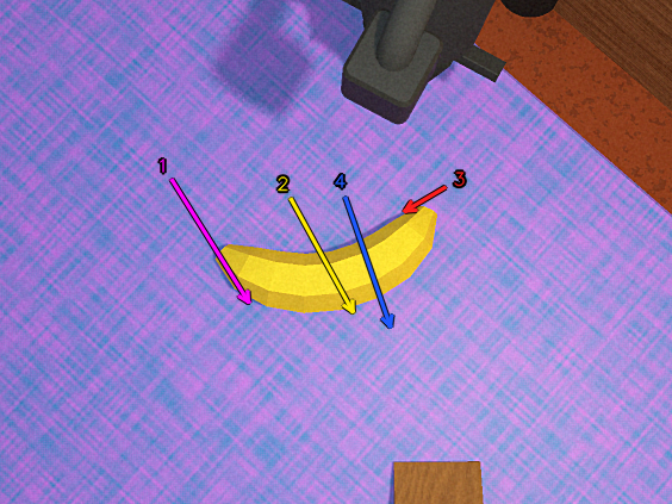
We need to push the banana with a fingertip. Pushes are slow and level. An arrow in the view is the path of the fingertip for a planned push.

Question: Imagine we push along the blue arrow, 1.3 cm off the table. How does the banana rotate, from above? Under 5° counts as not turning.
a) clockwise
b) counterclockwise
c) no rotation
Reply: a
